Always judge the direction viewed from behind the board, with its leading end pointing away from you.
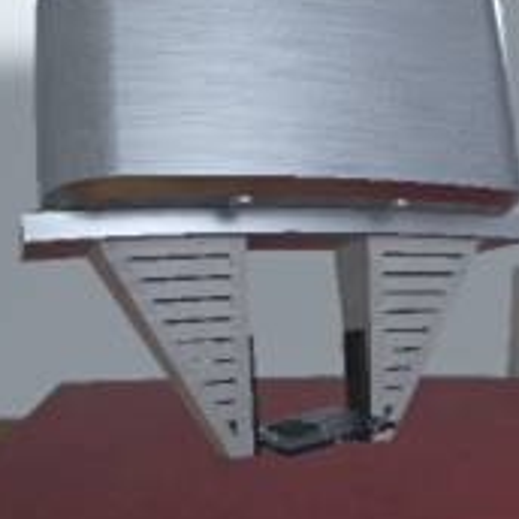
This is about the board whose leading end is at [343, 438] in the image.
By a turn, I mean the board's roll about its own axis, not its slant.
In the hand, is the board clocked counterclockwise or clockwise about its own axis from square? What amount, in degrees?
8.1 deg clockwise
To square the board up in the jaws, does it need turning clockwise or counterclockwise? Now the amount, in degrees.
8.1 deg counterclockwise
